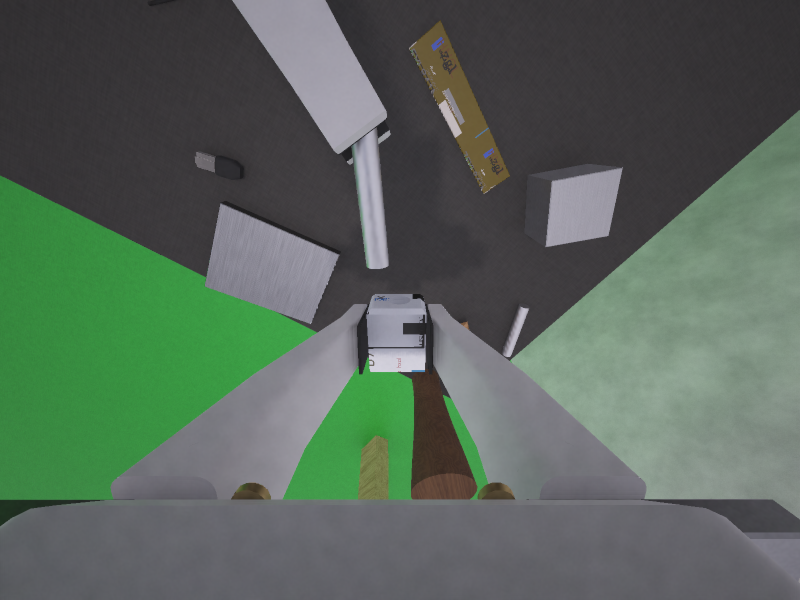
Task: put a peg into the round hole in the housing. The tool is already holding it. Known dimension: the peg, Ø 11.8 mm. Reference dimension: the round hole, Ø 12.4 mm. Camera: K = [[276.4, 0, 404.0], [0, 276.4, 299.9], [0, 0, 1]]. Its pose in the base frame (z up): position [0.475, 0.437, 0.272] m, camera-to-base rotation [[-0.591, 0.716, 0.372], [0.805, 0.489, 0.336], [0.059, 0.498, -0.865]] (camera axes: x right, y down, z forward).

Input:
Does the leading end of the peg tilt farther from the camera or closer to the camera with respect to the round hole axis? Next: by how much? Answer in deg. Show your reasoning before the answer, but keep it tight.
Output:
If it were straight, the peg would be seen about 76° from end-on
It's seen about 70° from end-on
Its tail end leans 76 - 70 = 6° closer to the camera, so its leading end points farther from the camera
Answer: farther, 6 degrees
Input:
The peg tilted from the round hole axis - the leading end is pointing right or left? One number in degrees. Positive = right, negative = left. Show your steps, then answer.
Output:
Leading end at (377, 265)
50 mm back along its center line: (366, 157)
If it were straight, that would be at (373, 157)
The difference has a component of 6.9 px left
At about 2.25 px/mm, that's 6.9 / 2.25 = 3.1 mm
Its tail end leans asin(3.1 / 50) = 4° that way, so its leading end points right
Answer: 4
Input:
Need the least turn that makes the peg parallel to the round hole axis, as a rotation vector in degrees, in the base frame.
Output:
[4, -4, -3]
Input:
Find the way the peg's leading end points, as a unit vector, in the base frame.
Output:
[0.77, 0.64, 0.04]
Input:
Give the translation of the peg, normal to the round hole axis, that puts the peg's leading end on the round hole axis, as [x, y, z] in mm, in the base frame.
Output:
[-6.3, 9.2, -1.7]
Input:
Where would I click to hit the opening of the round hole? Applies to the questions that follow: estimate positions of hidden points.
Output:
(399, 300)
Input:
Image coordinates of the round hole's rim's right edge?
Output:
(410, 299)
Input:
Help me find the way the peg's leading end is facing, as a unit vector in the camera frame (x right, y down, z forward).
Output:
[0.06, 0.88, 0.46]
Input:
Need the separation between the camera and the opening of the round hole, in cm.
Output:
15.4 cm
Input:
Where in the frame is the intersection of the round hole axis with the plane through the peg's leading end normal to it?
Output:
(399, 263)
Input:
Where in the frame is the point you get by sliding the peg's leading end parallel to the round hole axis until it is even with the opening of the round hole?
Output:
(379, 301)
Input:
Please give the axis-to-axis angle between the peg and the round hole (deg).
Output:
7 degrees
